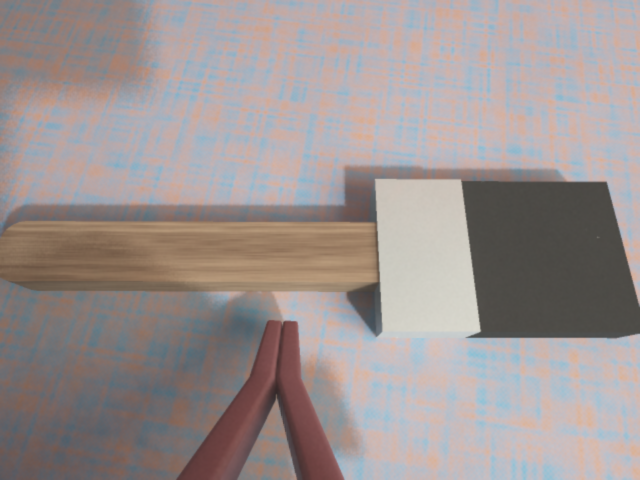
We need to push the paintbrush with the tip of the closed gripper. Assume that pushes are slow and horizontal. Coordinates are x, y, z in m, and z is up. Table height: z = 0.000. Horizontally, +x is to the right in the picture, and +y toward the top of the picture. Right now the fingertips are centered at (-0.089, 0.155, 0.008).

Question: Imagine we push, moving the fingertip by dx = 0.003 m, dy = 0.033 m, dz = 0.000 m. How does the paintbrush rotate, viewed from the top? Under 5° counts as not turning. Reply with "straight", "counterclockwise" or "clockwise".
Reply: clockwise

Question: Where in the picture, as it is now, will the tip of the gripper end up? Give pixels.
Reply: (296, 224)

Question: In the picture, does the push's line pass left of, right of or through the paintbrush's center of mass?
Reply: Left of it

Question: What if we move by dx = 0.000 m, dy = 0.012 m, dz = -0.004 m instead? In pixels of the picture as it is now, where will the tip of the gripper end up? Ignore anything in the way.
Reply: (285, 294)
